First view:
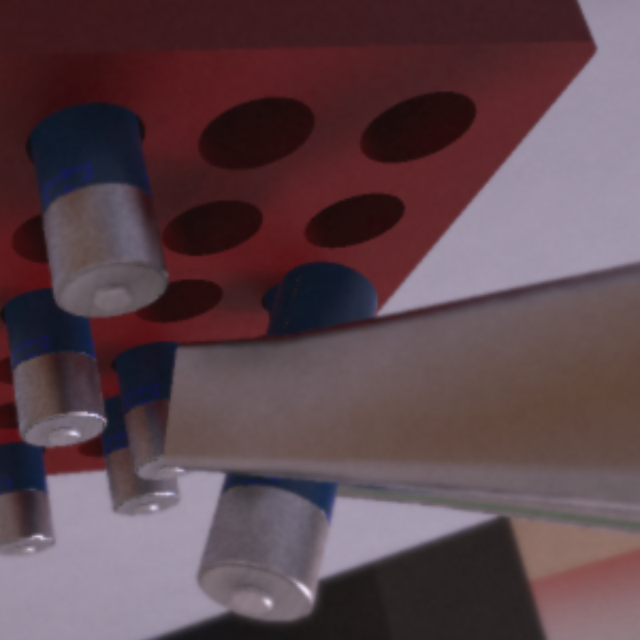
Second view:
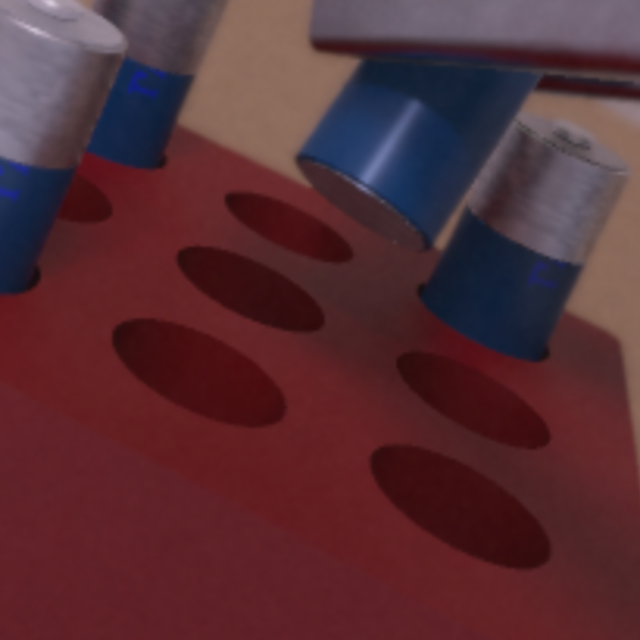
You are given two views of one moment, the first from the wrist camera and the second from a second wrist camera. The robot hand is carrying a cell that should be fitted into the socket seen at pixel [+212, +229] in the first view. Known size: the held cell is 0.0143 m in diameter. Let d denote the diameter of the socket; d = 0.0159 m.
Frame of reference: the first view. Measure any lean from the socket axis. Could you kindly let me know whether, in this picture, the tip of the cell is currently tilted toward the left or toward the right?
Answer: The tip is tilted toward the right.
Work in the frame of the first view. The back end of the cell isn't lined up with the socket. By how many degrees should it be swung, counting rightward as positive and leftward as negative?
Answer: +21°
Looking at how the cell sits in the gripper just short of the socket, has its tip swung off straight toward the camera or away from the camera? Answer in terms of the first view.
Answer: Its tip has swung 20° away from the camera.
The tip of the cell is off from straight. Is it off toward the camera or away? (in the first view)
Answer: away
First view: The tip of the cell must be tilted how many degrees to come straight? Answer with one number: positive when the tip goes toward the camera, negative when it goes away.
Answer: +20°
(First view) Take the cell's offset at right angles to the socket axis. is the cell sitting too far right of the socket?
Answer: yes
